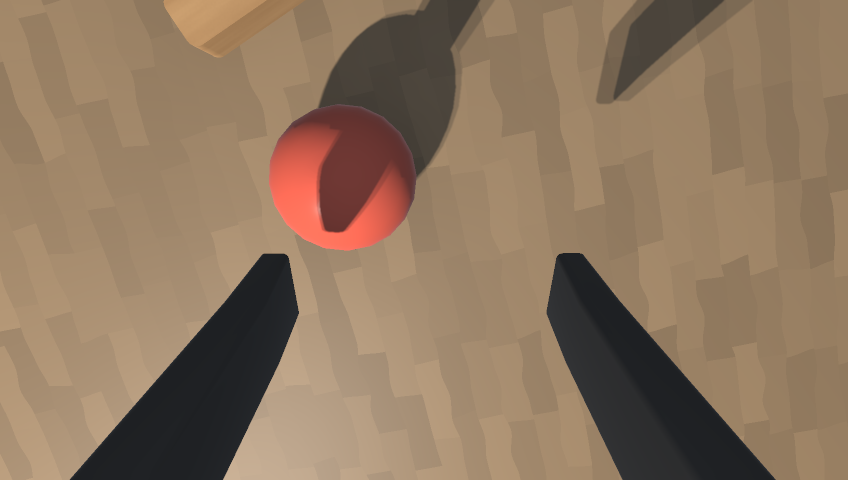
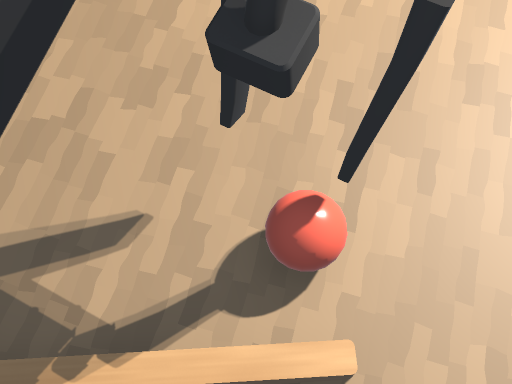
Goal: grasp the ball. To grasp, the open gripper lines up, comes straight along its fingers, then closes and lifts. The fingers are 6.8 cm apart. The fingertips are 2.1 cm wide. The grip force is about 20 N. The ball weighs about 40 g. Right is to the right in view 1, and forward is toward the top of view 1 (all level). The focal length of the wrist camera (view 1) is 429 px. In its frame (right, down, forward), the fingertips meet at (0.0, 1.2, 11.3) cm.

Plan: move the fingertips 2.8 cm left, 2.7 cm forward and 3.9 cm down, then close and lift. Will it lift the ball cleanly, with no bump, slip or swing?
Yes.

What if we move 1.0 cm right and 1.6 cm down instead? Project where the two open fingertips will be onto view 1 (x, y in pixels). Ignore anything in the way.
(341, 270) and (566, 270)

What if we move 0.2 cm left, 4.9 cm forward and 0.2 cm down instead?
(278, 93) and (552, 93)

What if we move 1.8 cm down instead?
(311, 269) and (533, 269)
